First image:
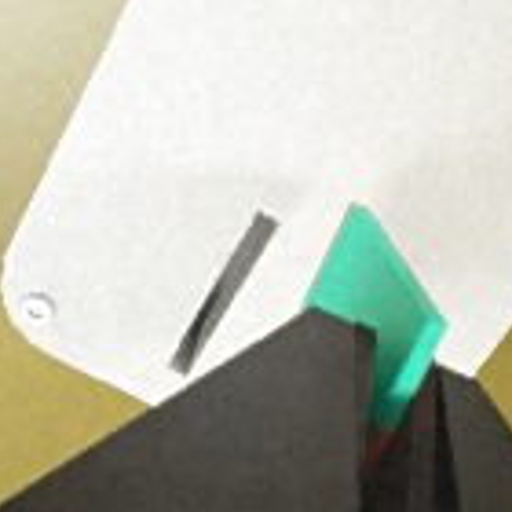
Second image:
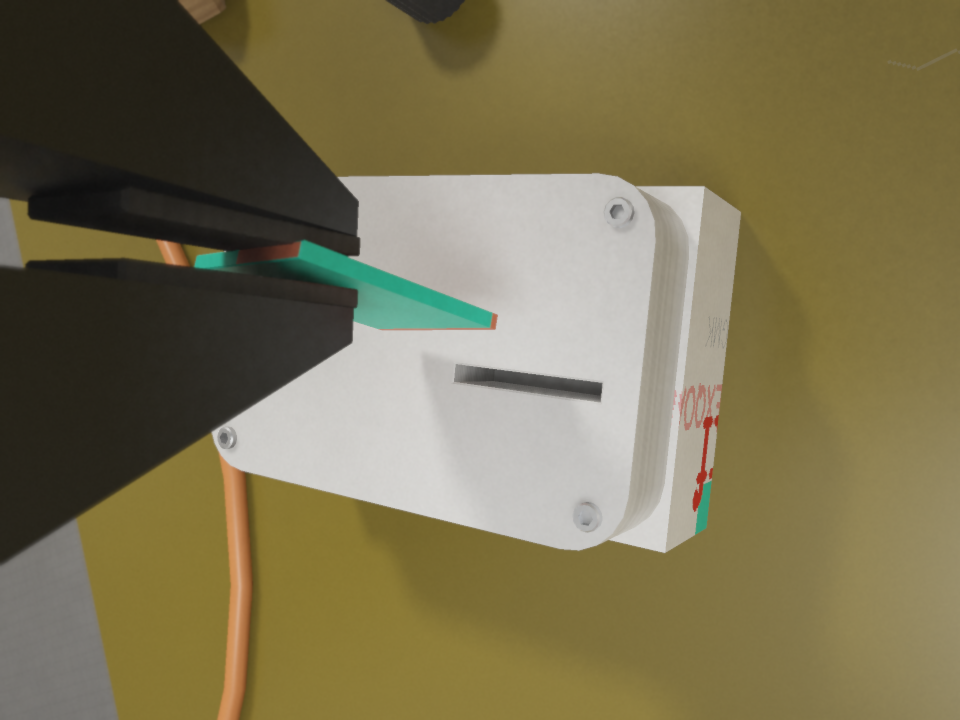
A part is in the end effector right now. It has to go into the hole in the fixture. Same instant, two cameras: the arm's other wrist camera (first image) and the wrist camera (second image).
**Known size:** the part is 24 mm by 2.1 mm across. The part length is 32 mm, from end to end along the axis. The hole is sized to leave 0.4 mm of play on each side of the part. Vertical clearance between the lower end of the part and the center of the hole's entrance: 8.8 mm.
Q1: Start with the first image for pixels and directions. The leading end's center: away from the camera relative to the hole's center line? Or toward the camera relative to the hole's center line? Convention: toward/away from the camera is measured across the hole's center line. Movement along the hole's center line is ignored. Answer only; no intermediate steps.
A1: Toward

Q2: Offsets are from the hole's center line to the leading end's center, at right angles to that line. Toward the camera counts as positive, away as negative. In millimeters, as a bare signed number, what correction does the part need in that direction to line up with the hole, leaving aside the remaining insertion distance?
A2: -8

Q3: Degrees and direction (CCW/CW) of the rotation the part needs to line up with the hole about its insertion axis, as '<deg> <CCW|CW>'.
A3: 3 CW

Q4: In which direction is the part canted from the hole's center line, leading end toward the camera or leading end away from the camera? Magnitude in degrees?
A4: 11 deg away

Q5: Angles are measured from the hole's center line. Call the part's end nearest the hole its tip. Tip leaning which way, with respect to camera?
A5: Away from the camera.

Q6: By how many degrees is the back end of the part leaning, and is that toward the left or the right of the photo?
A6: 14°, toward the right.

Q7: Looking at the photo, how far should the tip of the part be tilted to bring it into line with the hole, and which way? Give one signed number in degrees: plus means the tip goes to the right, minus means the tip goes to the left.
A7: 14°
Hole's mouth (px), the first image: (220, 298)
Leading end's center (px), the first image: (312, 300)
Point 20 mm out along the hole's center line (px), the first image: (191, 394)
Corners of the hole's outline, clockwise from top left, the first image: (258, 211), (280, 223), (185, 378), (164, 368)
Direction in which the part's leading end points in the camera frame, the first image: [-0.26, -0.44, 0.86]
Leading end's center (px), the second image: (437, 323)
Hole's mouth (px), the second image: (523, 382)
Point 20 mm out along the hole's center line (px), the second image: (450, 384)
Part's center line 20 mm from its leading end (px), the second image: (325, 285)
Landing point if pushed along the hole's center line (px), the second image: (468, 326)
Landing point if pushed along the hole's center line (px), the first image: (319, 262)
